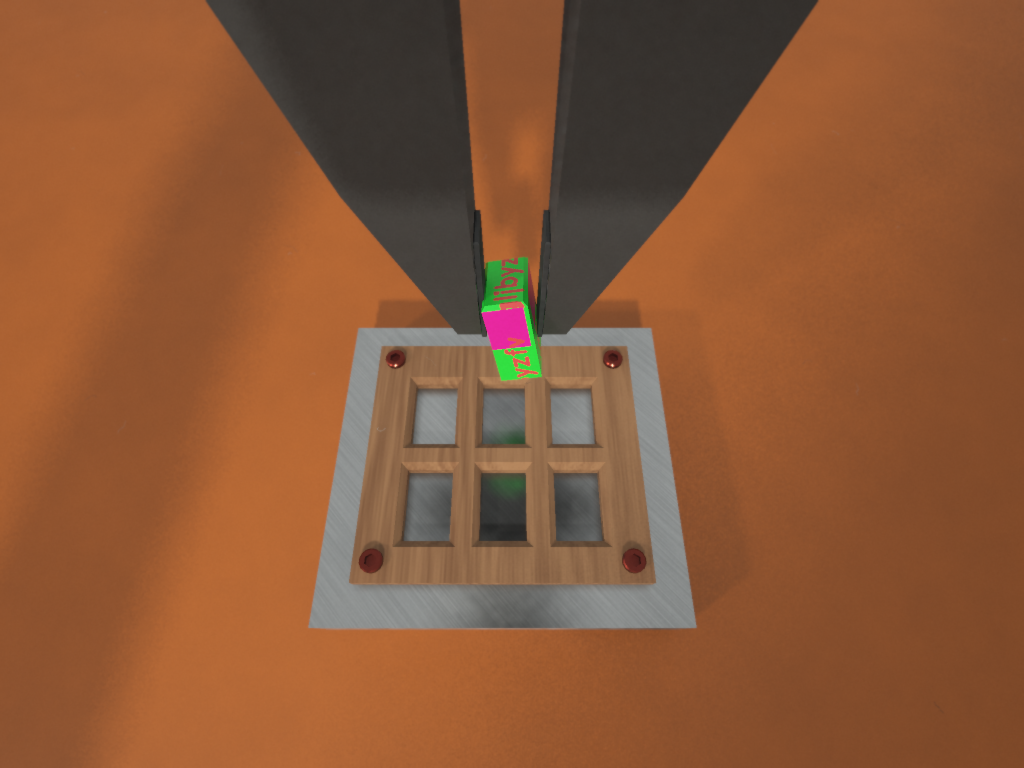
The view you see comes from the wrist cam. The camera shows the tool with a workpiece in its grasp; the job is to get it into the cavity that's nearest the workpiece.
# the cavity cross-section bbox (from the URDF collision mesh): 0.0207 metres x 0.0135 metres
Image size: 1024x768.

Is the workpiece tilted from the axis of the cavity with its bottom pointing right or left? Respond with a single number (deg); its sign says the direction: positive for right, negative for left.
+10

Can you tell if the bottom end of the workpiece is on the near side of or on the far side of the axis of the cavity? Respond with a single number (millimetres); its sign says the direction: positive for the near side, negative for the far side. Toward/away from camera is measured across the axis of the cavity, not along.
-1

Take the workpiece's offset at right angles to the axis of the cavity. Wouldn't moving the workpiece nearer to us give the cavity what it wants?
Yes

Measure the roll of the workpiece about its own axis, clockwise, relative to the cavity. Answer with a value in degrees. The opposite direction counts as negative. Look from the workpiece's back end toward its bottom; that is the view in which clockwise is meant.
0

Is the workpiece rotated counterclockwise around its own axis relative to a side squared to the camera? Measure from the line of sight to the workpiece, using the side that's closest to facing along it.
No

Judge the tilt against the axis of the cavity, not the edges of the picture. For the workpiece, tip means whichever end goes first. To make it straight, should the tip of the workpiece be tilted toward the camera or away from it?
The tip should be tilted 13° away from the camera.

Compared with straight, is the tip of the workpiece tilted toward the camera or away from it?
The tip is tilted 13° toward the camera.

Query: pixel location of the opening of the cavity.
(503, 411)

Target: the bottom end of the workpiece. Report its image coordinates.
(522, 355)

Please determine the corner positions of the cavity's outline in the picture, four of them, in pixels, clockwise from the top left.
(483, 381), (524, 381), (525, 442), (481, 442)

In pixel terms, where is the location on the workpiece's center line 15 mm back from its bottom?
(512, 312)

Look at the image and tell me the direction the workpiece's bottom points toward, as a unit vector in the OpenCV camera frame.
[0.17, 0.63, 0.75]

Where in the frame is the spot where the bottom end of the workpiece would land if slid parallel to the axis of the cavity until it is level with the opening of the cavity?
(520, 407)

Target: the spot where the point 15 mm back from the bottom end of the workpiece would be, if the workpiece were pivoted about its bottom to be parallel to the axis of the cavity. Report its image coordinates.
(523, 322)

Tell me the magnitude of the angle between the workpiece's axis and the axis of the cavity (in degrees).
16
